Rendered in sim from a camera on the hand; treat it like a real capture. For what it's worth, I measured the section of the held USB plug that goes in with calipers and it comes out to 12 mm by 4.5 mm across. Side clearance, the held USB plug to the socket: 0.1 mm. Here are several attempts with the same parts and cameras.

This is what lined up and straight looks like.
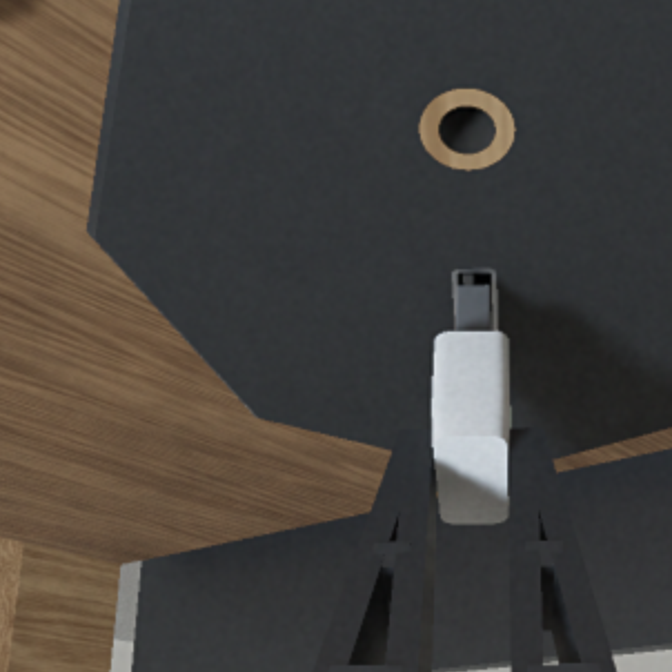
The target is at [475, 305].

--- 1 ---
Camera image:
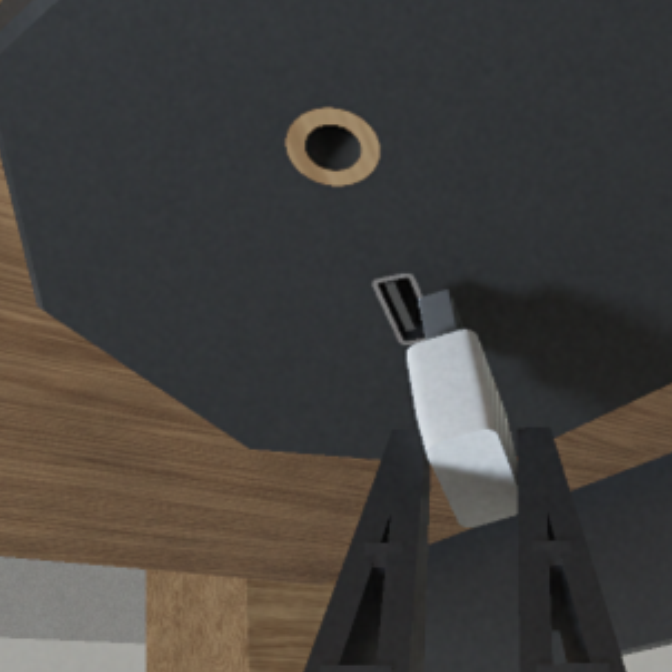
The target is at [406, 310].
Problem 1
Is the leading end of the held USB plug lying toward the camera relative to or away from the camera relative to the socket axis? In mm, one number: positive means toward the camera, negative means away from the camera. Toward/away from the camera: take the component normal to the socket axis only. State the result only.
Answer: 1.7
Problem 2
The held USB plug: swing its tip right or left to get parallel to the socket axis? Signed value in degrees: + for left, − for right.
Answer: -9.0
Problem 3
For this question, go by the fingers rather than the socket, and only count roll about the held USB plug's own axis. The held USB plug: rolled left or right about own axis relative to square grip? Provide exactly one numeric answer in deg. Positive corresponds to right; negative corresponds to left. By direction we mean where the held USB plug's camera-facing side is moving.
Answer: -12.9

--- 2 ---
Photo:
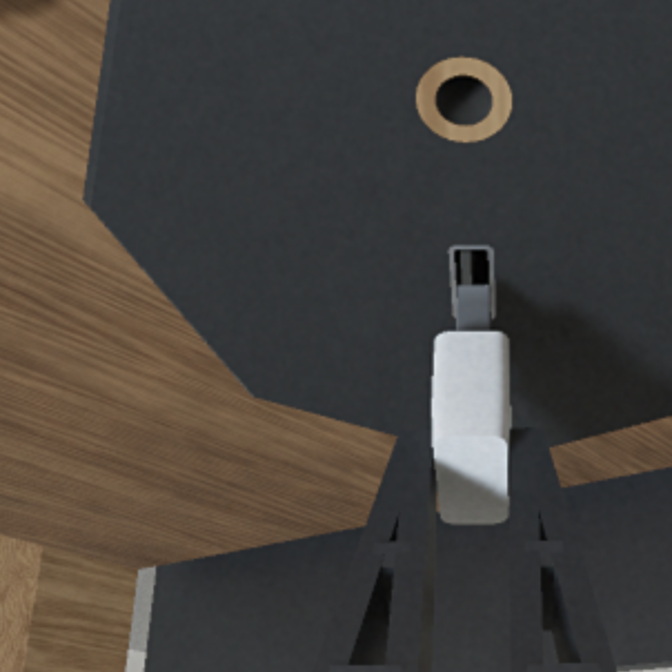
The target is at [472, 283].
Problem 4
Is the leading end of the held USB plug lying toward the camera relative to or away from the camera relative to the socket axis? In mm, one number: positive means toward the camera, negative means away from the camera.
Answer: -3.1
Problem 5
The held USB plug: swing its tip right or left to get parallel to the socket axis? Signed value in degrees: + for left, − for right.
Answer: -1.7
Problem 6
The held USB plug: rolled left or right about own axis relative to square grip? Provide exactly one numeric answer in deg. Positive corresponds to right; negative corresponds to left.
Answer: 0.0

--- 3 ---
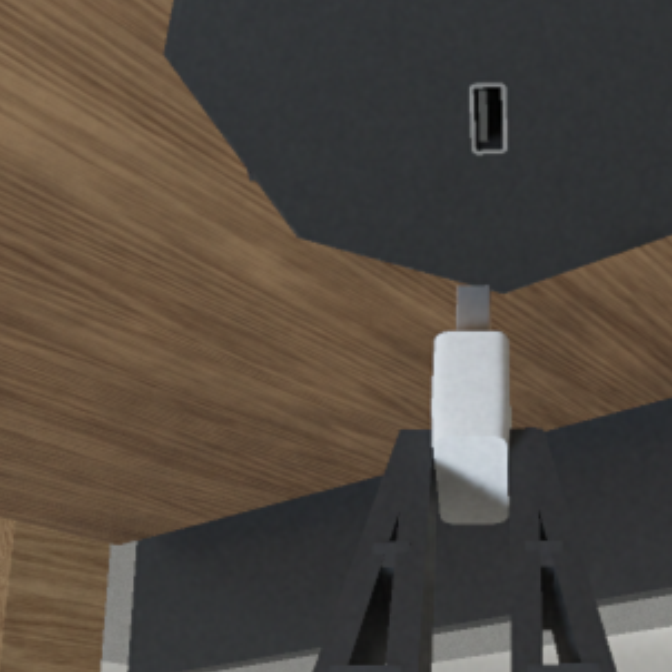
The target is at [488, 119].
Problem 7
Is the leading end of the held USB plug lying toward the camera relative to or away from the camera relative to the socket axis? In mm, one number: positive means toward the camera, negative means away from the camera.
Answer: 1.3
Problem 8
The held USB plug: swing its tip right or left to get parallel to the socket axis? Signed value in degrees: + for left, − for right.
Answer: 1.7
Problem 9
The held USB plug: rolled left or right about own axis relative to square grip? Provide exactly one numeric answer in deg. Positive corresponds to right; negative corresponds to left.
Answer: 0.0

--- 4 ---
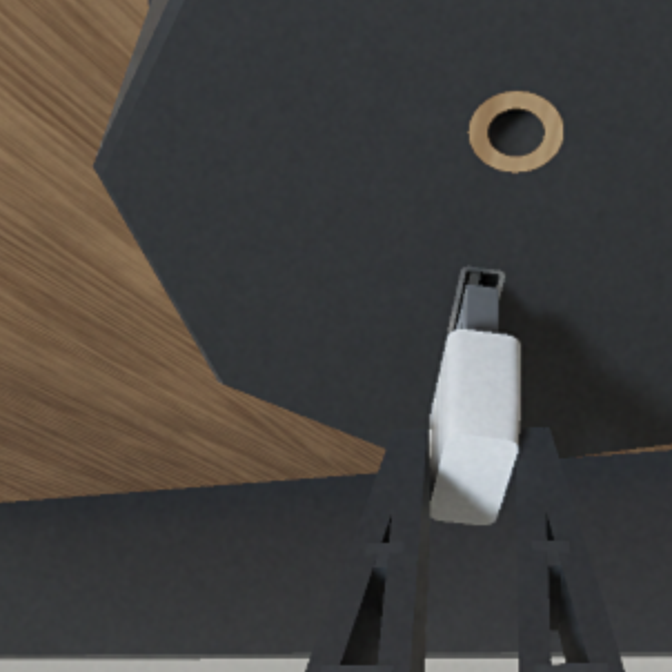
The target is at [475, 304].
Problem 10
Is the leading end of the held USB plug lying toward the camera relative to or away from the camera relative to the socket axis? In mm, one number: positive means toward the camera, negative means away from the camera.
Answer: 0.0
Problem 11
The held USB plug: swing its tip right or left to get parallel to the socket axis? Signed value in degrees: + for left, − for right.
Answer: 0.2
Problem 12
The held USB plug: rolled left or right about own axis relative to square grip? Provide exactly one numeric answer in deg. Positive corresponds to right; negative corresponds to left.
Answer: 11.8

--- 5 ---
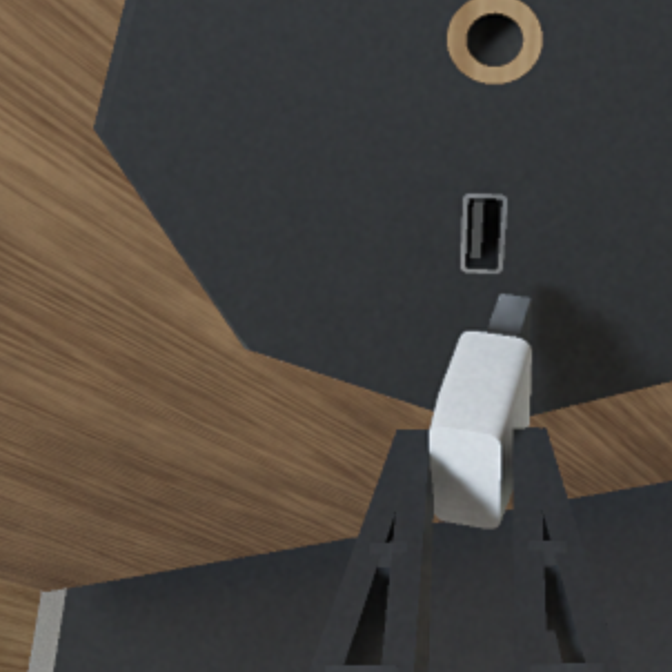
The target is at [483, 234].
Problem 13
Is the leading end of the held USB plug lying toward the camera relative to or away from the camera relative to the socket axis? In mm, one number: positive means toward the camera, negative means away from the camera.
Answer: -9.1
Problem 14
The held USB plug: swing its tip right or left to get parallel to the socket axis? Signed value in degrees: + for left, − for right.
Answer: 12.8
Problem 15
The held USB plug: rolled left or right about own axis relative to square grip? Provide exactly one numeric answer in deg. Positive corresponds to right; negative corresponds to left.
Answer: 1.5

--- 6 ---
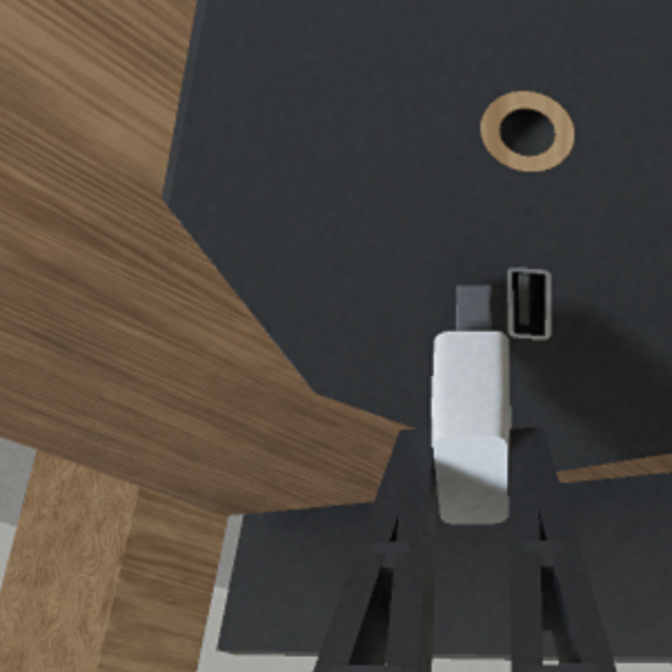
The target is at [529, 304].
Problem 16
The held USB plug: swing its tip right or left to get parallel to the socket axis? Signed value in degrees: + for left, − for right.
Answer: -8.2
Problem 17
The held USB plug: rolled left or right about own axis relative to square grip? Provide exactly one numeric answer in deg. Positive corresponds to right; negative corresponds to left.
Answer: 0.0
